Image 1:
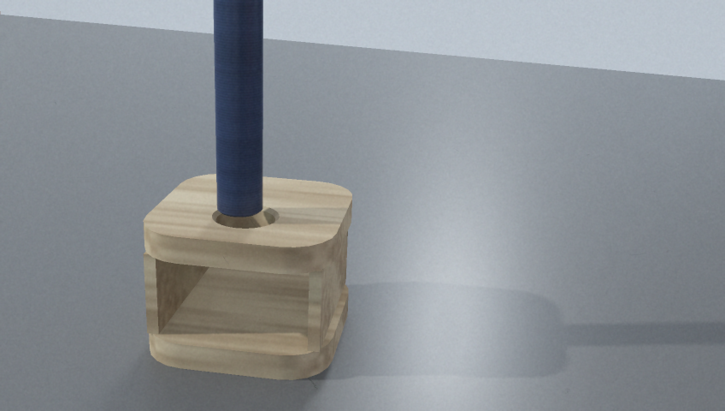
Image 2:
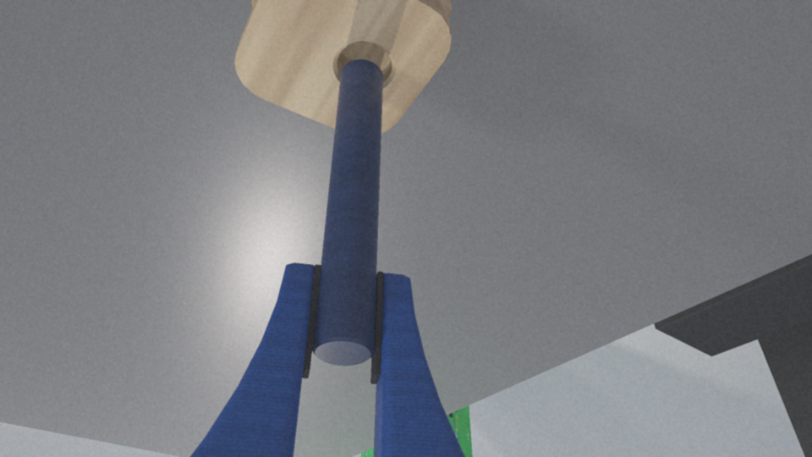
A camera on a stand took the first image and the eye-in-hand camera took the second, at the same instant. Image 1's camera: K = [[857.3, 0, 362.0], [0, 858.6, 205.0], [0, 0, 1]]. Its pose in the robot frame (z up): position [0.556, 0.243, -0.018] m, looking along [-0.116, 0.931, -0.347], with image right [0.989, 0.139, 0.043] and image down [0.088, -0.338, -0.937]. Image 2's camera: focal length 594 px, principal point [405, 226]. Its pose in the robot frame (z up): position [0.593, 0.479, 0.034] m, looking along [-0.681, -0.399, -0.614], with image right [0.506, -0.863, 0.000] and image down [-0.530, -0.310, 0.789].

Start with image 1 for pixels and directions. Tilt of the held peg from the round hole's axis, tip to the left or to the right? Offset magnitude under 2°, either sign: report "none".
none
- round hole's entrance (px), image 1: [245, 215]
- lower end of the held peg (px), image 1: [240, 209]
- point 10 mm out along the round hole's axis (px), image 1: [245, 178]
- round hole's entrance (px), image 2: [364, 68]
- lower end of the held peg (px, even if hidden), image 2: [362, 75]
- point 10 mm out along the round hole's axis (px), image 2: [362, 92]
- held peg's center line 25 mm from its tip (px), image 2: [357, 141]
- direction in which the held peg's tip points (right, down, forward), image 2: [0.00, -0.79, 0.61]
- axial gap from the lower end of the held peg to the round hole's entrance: 1.5 mm
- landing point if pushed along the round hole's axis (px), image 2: [362, 72]
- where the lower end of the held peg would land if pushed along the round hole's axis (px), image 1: [240, 215]

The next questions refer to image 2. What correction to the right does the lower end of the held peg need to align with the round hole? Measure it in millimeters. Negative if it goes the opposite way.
+0.5

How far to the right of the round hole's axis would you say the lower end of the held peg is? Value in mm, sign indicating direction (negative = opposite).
-0.5
